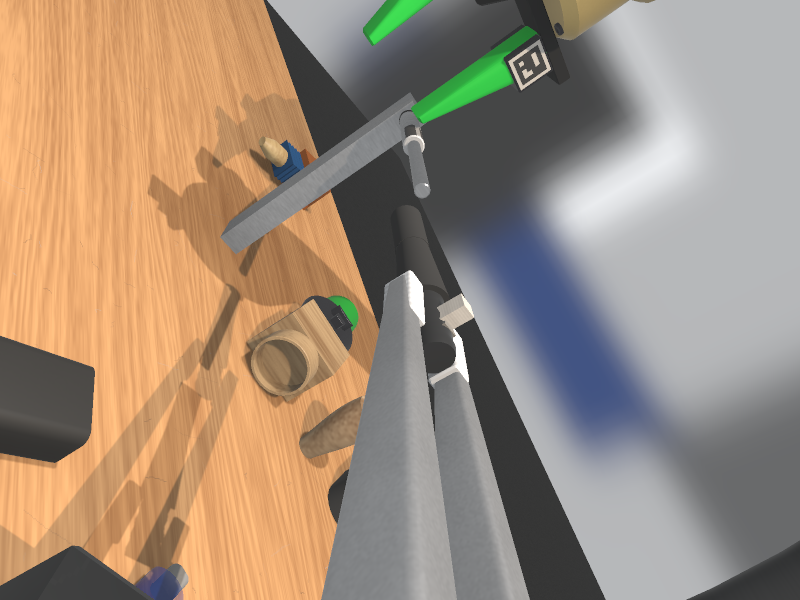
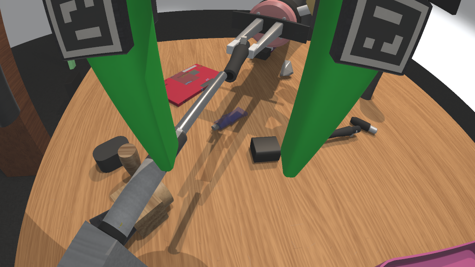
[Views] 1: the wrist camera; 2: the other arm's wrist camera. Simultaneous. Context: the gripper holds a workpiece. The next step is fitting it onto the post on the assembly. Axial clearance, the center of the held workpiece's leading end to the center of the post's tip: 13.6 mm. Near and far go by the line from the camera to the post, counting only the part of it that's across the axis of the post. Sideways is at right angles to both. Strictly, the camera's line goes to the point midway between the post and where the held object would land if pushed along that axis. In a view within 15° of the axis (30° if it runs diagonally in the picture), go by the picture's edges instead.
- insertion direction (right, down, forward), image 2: [-0.29, 0.64, -0.71]
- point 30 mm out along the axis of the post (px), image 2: x=237, y=57
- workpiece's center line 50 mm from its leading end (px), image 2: x=241, y=50
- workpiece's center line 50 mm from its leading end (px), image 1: x=425, y=312
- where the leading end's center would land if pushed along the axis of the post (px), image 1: x=404, y=203
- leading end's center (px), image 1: x=405, y=218
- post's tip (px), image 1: x=422, y=191
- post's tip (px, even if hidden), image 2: x=223, y=75
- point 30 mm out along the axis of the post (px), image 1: x=429, y=226

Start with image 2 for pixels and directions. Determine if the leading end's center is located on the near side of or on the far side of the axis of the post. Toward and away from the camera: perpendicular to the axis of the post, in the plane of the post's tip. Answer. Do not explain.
far side
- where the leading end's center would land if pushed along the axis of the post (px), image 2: x=222, y=85

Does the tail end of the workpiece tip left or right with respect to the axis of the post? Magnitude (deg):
left, 5°
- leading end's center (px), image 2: x=229, y=76

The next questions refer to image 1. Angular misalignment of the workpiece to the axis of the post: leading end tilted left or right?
left

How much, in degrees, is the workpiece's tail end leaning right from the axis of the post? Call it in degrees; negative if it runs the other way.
3
